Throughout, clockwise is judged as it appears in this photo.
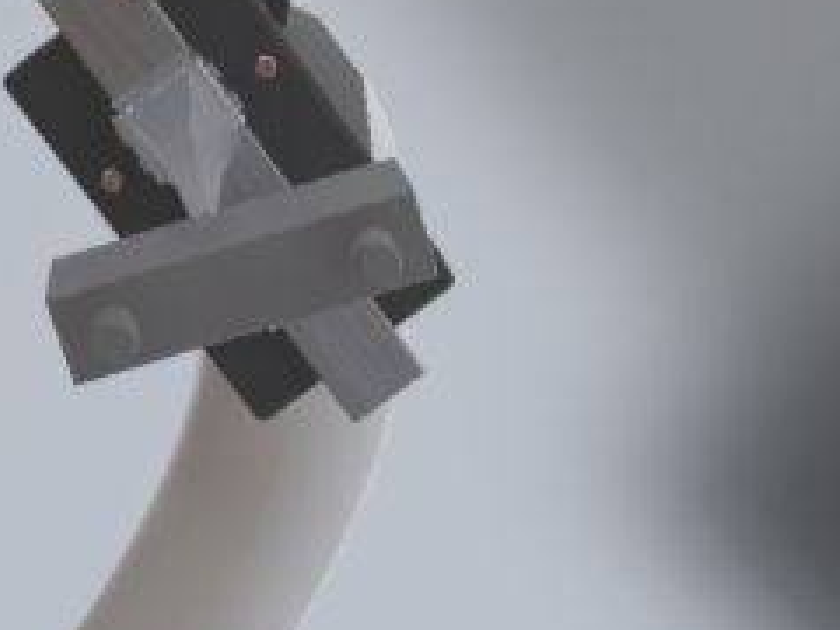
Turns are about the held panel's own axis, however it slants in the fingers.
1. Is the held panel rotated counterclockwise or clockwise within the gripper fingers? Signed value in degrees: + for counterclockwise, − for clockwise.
-19.3
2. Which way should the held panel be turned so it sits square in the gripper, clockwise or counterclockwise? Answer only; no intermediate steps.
counterclockwise
